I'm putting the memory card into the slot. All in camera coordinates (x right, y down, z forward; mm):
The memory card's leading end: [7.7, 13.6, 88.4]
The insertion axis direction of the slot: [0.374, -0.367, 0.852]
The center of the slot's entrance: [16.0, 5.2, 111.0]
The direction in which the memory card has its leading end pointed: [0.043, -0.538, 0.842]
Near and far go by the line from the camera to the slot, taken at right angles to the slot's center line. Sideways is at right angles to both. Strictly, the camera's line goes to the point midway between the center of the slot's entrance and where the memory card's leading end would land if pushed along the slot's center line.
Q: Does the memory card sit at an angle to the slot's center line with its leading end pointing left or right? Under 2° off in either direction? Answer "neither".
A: left
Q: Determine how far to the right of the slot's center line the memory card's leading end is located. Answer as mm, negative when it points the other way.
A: 0.7
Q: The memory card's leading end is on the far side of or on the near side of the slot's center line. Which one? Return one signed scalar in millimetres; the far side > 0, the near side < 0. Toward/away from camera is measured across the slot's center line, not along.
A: -1.6
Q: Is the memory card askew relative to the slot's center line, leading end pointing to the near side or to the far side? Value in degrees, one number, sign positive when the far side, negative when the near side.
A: -1
